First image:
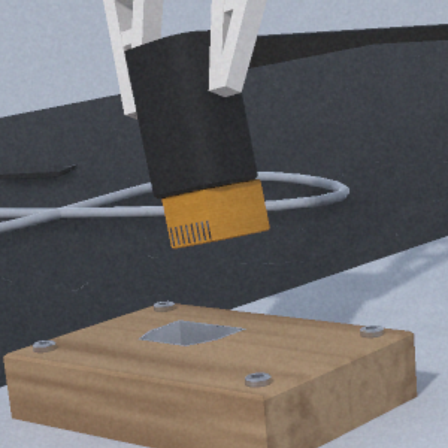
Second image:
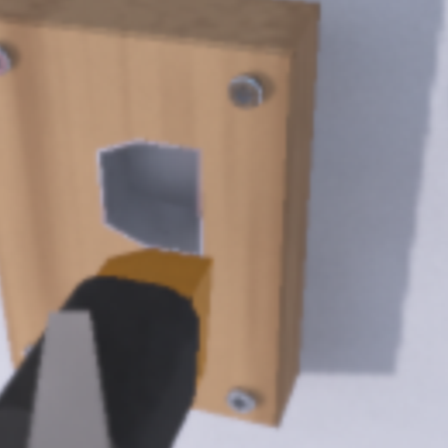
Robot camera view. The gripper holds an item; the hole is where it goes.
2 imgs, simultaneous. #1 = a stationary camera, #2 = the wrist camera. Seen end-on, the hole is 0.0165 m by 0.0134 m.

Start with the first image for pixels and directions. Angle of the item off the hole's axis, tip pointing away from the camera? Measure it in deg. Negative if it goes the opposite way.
-9.5
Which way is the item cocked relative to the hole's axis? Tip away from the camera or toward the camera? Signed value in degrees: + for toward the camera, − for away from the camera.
9.5
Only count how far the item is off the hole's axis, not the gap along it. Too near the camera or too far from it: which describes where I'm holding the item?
Too far from it.
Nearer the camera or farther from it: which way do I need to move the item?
Nearer the camera.
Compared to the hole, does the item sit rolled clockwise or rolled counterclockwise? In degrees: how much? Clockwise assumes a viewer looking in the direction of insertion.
Clockwise, 1.0°
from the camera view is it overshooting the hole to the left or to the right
to the right
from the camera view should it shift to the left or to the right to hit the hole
to the left
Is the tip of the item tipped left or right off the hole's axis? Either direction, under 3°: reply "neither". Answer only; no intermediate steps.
Right
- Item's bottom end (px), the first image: (216, 240)
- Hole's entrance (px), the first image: (187, 333)
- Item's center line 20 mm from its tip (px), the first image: (195, 135)
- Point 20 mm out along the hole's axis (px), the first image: (177, 229)
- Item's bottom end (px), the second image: (158, 306)
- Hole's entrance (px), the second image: (150, 196)
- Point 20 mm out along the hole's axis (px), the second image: (95, 290)
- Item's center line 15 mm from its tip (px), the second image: (120, 370)
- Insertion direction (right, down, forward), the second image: [0.38, -0.63, 0.68]
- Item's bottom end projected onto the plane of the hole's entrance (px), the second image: (199, 225)
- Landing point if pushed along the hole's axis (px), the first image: (224, 326)
